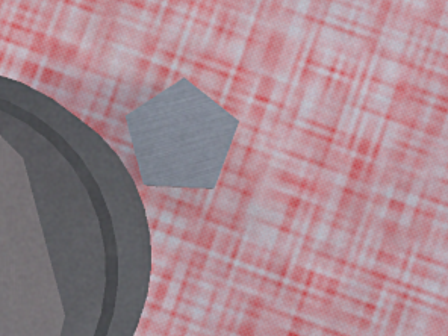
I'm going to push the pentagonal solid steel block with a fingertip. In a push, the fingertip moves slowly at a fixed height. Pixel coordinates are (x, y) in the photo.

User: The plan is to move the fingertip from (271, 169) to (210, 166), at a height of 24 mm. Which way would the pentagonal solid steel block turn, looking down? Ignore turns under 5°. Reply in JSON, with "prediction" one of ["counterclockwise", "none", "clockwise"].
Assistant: {"prediction": "clockwise"}

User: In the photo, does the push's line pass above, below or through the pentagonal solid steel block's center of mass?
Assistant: Below it

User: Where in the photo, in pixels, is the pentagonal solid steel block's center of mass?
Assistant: (181, 140)
